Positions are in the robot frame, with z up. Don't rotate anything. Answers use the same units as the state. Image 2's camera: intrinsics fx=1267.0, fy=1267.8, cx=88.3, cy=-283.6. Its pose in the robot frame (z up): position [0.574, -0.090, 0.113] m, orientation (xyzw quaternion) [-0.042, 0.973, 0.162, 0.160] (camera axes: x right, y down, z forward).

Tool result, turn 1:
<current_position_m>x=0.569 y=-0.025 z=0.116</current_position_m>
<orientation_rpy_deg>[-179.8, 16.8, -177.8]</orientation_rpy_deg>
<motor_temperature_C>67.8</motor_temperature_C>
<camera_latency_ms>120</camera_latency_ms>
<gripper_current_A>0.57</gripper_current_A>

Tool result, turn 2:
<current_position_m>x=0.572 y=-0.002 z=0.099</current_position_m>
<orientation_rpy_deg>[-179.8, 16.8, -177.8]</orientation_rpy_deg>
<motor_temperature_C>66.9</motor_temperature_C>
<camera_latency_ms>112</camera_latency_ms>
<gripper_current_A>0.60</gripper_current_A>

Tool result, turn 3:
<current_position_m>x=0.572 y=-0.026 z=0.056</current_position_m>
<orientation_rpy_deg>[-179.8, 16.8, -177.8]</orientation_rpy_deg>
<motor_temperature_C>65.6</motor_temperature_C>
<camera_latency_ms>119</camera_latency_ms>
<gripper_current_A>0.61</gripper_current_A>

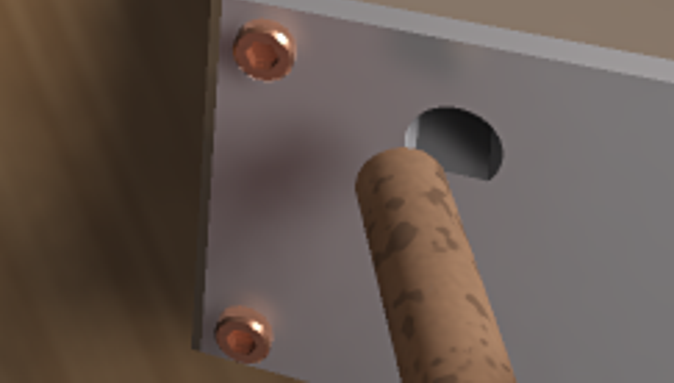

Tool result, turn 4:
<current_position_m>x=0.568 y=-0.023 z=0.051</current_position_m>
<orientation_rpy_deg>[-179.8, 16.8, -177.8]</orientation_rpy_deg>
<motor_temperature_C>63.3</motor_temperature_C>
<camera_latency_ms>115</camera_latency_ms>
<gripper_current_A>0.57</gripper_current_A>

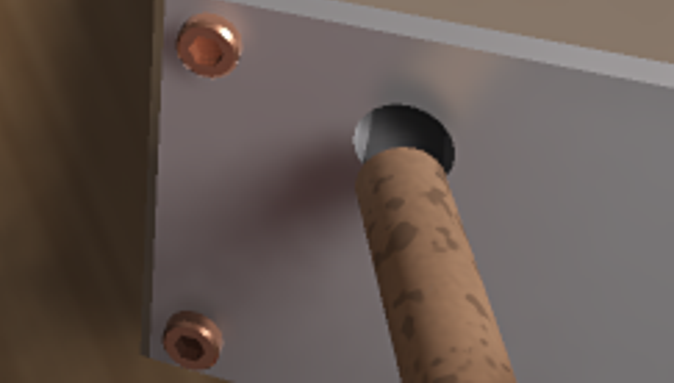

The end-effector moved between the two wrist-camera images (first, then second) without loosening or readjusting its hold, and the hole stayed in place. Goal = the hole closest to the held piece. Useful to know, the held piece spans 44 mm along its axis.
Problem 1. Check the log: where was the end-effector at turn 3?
x=0.572 y=-0.026 z=0.056
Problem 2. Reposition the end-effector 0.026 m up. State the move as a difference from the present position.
x=0.000 y=0.000 z=0.026
